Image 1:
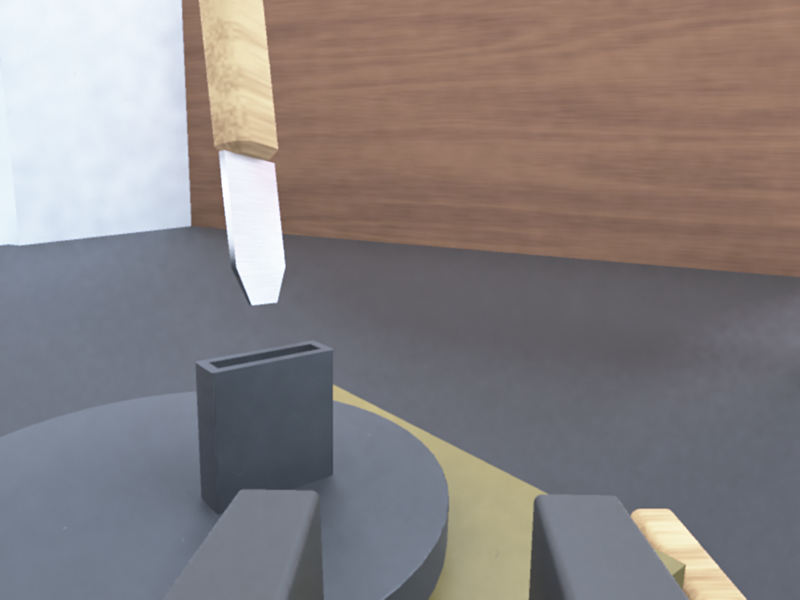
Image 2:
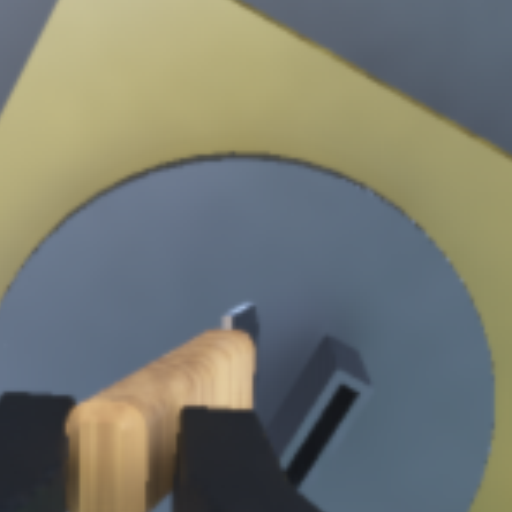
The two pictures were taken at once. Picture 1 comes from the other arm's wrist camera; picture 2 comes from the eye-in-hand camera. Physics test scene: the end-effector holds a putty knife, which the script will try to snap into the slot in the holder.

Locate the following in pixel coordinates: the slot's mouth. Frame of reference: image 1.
(267, 355)
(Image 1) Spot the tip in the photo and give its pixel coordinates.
(263, 303)
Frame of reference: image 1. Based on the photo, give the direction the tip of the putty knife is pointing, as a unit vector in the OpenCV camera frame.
[0.10, 0.99, 0.03]
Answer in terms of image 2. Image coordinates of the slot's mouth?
(319, 436)
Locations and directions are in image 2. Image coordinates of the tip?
(256, 351)
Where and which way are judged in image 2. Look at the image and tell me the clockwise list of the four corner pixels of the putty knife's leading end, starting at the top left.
(255, 324), (258, 324), (257, 379), (253, 379)
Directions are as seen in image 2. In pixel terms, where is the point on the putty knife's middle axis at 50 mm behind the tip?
(205, 390)
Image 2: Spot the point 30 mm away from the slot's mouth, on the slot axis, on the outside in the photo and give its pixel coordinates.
(332, 490)
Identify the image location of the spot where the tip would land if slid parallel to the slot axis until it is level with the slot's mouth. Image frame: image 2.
(255, 344)
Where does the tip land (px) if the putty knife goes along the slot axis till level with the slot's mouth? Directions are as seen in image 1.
(264, 326)
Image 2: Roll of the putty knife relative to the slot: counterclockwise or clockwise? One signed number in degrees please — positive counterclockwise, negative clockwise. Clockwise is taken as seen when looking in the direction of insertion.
30
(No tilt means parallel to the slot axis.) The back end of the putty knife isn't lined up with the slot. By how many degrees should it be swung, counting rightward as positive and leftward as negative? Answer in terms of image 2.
+9°
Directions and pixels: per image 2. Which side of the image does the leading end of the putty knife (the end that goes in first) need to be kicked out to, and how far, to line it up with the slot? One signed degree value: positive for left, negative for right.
9°
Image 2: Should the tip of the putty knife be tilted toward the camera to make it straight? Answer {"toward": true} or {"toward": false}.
{"toward": true}
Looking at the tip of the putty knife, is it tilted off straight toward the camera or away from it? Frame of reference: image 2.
Away
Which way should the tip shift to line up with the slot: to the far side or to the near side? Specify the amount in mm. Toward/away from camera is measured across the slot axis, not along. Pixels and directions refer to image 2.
Far side, 19.5 mm
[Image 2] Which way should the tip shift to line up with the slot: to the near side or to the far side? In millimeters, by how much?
Far side, 19.5 mm
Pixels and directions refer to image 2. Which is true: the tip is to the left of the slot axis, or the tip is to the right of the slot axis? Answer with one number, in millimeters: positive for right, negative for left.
-7.8
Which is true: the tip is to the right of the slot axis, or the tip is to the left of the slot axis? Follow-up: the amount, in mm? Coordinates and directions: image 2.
Left, 7.8 mm
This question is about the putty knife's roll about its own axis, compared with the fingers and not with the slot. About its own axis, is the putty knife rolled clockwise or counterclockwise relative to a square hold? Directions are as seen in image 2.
Counterclockwise
